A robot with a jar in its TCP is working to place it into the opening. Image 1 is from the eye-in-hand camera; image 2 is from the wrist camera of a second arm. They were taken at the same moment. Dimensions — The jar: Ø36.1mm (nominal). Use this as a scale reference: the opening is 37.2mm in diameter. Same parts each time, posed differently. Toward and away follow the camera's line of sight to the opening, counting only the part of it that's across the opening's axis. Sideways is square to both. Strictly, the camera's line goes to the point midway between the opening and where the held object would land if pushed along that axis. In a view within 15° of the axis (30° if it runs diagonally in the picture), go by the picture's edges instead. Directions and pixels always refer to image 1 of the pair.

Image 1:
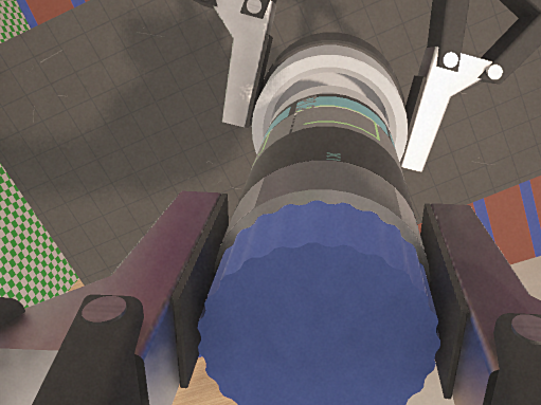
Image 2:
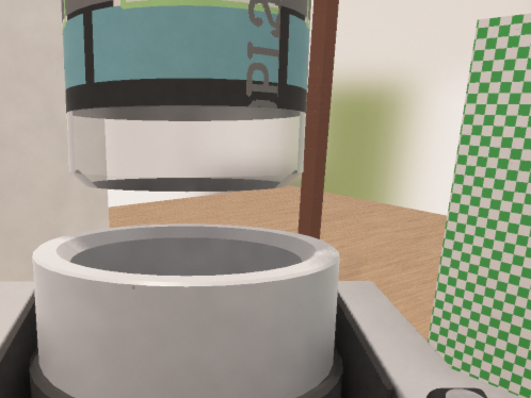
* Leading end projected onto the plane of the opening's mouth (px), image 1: (329, 133)
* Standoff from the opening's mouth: 10 mm

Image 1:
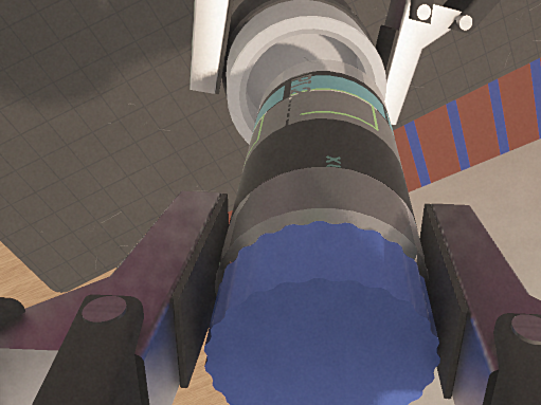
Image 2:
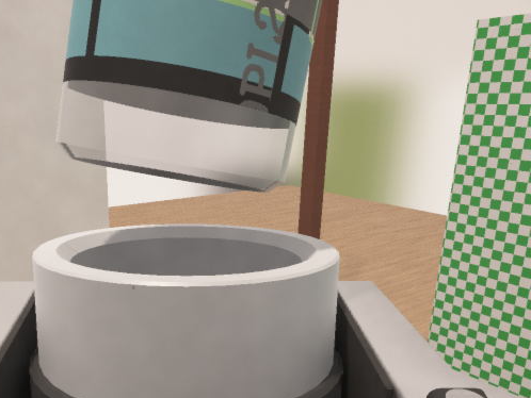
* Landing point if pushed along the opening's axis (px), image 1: (317, 101)
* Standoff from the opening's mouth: 11 mm

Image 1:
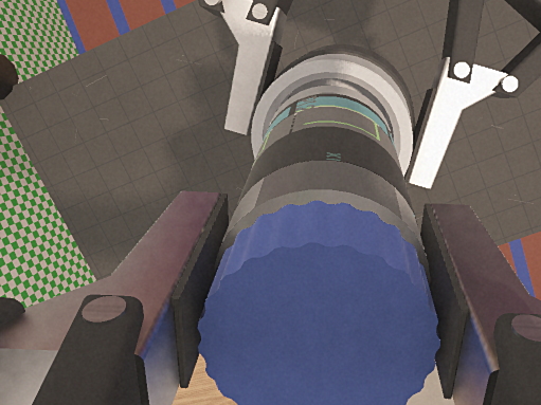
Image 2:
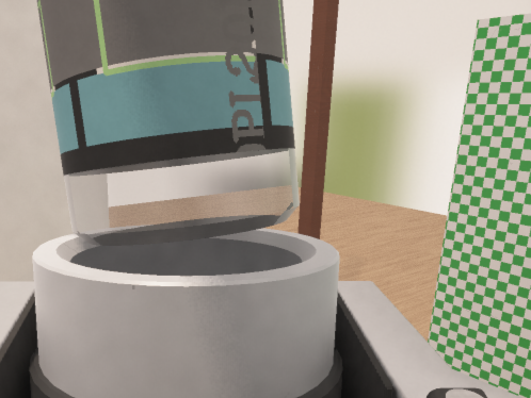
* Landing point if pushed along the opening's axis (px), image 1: (330, 142)
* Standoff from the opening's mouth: 3 mm

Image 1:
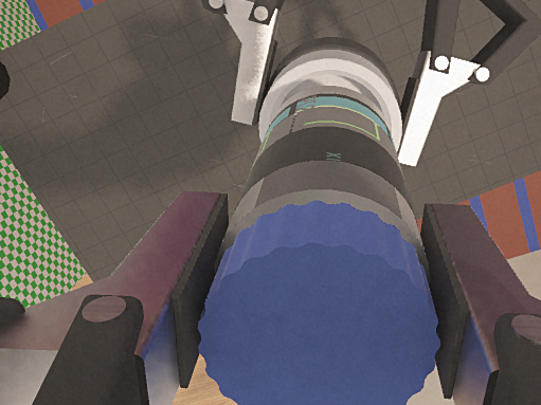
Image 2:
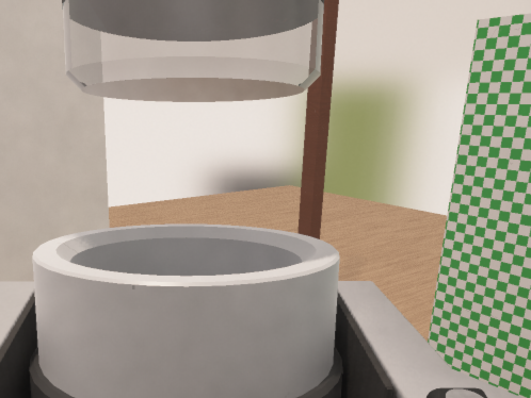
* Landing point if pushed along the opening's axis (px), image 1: (330, 120)
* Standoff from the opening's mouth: 23 mm

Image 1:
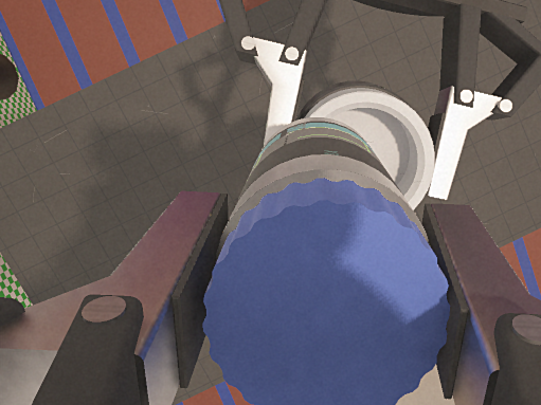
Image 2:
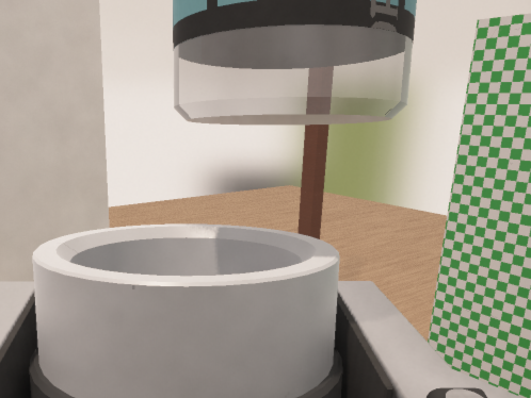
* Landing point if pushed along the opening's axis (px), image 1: (315, 162)
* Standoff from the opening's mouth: 20 mm
